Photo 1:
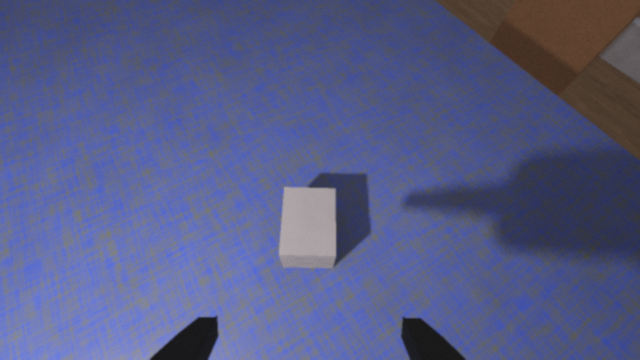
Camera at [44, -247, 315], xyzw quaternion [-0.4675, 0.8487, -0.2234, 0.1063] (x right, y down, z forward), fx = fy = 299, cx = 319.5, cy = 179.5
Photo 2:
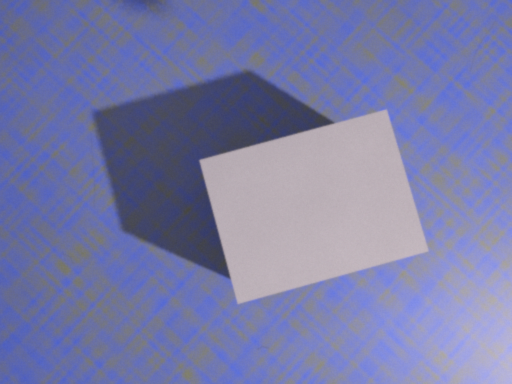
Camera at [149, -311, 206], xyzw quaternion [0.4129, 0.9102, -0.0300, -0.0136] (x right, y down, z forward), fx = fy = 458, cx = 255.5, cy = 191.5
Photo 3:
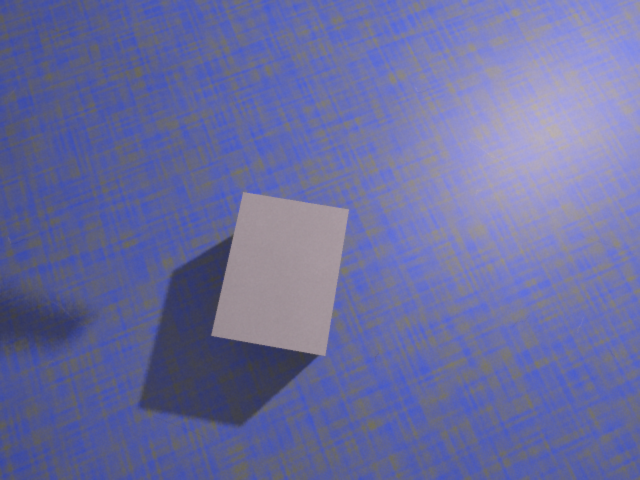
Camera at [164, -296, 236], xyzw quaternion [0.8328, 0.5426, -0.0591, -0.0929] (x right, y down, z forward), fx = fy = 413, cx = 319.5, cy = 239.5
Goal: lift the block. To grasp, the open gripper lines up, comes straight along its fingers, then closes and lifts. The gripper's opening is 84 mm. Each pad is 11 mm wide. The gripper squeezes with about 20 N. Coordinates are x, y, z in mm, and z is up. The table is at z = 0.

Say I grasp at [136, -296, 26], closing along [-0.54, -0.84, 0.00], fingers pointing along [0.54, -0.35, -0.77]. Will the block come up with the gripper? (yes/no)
yes
